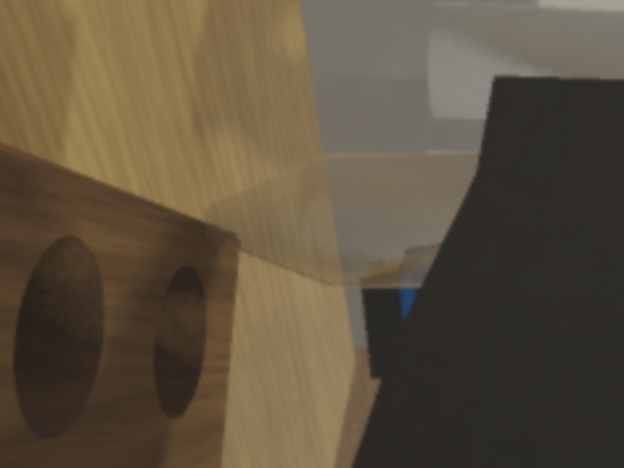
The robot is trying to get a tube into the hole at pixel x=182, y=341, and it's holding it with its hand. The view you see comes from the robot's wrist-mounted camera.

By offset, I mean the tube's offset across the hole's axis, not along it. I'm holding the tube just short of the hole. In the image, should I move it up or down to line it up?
down
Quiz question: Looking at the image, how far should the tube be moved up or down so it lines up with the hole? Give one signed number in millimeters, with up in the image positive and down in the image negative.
-15.5 mm
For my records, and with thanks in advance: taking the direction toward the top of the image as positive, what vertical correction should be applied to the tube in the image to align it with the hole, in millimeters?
-15.5 mm
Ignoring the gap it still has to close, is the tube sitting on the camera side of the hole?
No
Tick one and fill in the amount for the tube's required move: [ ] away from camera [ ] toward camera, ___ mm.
Toward camera, 6.9 mm
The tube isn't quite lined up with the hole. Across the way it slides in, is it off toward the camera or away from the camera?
away
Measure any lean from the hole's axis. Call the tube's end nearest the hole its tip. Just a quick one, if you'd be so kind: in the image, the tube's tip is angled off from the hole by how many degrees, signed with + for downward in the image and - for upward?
+2°
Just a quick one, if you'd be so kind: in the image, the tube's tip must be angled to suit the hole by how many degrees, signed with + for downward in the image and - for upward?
-2°
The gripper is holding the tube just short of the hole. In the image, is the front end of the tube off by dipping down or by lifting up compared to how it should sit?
down
